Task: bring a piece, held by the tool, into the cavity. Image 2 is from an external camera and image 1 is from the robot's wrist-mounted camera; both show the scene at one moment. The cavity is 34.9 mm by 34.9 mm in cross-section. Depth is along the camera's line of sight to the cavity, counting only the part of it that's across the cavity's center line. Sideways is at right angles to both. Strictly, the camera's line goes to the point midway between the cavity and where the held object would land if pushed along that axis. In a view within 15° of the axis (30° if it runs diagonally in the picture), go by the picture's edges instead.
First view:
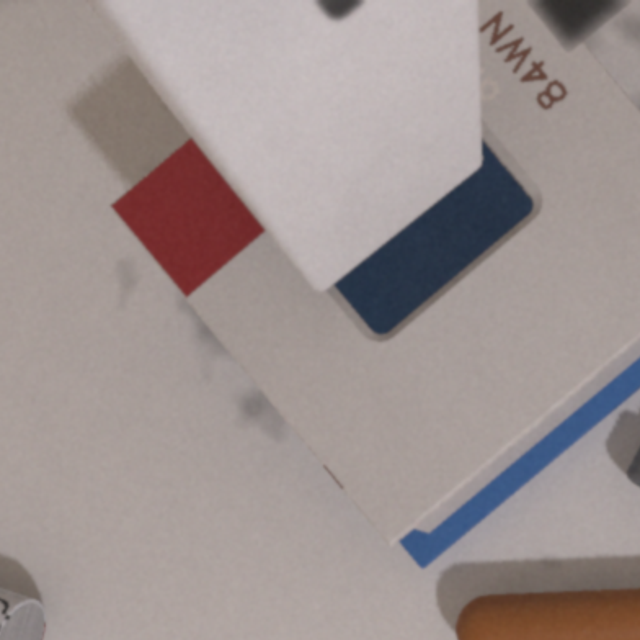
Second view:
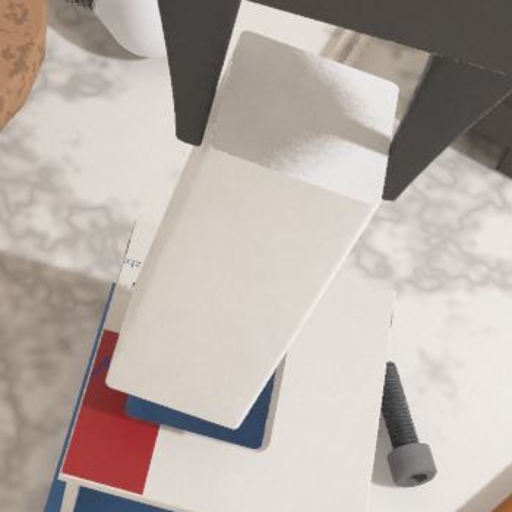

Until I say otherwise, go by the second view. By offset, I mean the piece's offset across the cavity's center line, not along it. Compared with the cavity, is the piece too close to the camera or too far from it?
Too close

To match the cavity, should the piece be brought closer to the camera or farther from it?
Farther

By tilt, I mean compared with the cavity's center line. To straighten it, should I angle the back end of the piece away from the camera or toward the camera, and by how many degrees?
Toward the camera, 2.4 degrees

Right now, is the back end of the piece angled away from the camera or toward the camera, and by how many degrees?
Away from the camera, 2.4 degrees

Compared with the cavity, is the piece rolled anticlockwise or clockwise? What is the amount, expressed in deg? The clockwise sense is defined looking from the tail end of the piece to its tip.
0.9° clockwise

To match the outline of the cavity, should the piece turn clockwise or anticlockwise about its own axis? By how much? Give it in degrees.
0.9° anticlockwise
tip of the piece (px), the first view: (333,140)
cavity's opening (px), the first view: (391,189)
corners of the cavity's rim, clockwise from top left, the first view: (243,176), (404,40), (539,202), (377,338)
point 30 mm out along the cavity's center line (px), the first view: (350,104)
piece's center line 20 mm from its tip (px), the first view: (310,83)
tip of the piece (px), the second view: (186,350)
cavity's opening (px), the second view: (207,370)
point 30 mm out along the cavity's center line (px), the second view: (230,306)
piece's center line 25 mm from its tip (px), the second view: (214,295)
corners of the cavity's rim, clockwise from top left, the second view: (156,296), (285,331), (262,448), (124,411)
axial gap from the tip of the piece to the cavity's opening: 11.4 mm
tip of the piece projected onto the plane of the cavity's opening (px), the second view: (178,373)
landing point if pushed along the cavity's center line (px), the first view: (350,170)

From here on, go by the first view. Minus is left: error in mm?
-4.6 mm

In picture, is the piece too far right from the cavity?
No

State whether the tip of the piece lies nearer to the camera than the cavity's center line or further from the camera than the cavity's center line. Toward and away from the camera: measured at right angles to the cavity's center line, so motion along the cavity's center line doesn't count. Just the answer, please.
further

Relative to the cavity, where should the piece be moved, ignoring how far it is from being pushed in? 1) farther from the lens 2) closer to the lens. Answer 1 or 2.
2
